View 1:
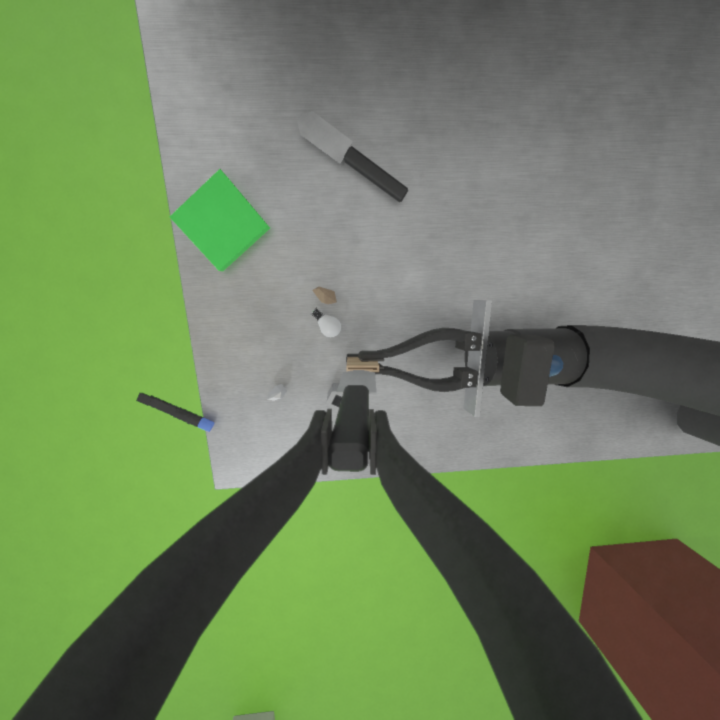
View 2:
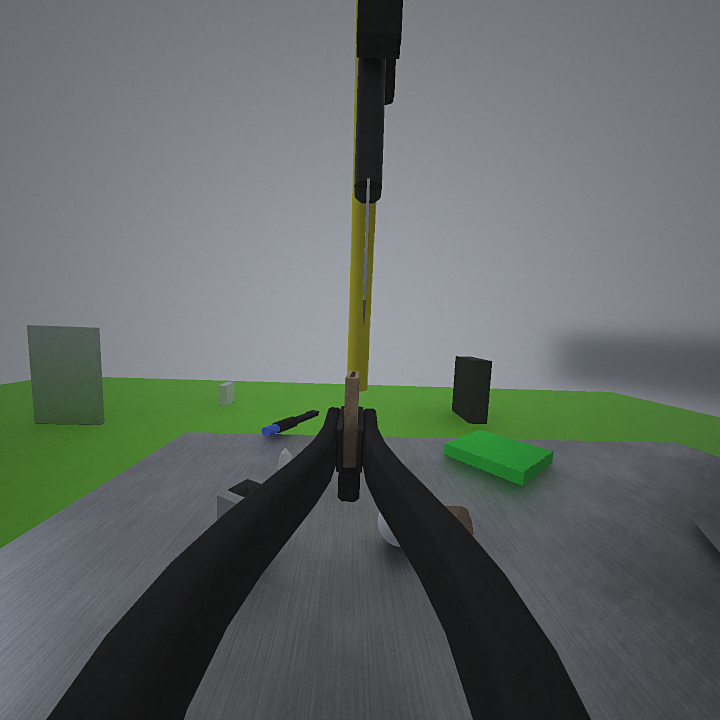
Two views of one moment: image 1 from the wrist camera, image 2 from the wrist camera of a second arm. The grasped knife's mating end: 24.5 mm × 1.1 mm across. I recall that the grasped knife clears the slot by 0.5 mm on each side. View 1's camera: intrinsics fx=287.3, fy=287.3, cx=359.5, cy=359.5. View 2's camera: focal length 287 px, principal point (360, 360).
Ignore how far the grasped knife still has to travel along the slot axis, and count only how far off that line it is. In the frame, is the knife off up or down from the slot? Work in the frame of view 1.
up

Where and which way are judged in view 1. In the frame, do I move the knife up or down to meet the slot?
down

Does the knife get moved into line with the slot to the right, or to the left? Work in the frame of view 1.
right

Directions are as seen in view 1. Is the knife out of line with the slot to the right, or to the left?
left

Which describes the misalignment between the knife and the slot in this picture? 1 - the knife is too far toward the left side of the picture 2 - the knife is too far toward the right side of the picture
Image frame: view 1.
1

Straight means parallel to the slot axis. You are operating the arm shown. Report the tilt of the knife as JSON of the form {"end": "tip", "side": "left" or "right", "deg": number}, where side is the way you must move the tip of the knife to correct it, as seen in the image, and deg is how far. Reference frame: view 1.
{"end": "tip", "side": "left", "deg": 2}

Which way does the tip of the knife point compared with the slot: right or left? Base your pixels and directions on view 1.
Right
